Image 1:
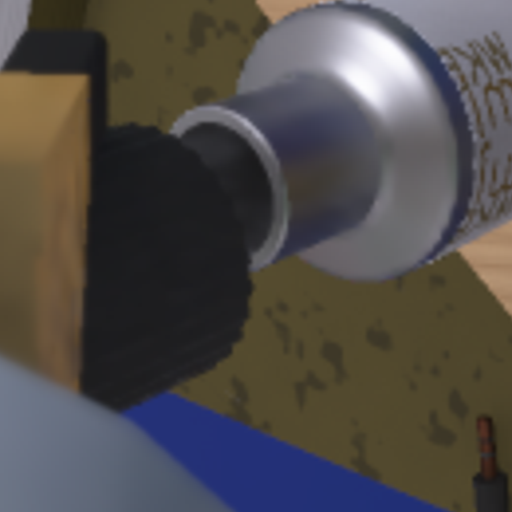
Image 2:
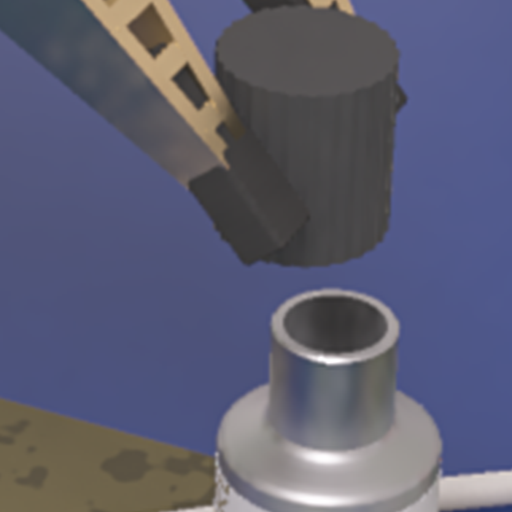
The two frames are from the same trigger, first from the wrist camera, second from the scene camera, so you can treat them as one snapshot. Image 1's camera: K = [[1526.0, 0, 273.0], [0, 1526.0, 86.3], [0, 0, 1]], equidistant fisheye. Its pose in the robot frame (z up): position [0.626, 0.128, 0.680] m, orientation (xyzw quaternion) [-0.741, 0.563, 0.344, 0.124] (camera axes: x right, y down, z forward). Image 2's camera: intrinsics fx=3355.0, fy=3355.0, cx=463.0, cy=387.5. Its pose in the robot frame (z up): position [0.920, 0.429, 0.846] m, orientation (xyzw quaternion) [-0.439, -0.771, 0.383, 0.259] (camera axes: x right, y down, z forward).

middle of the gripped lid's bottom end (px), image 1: (154, 250)
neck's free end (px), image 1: (219, 191)
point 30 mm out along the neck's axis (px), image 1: (13, 268)
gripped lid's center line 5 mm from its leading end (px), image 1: (118, 264)
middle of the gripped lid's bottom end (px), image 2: (300, 219)
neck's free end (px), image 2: (335, 323)
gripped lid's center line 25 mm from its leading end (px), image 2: (306, 72)
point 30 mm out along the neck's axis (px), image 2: (343, 153)
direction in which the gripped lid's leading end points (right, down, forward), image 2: [-0.06, 0.82, 0.57]
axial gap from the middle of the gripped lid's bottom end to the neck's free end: 17 mm
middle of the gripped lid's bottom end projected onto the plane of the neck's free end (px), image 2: (296, 312)
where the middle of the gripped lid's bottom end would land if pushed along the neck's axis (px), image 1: (263, 207)
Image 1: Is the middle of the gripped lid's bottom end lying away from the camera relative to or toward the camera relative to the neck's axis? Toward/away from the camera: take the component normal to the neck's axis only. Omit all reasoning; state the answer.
toward
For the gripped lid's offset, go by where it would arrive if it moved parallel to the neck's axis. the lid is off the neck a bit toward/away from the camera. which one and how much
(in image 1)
toward, 5 mm
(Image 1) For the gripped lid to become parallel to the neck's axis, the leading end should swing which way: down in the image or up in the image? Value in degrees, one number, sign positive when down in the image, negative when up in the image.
0
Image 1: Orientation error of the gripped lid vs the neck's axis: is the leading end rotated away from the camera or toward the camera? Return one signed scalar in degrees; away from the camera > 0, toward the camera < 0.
0
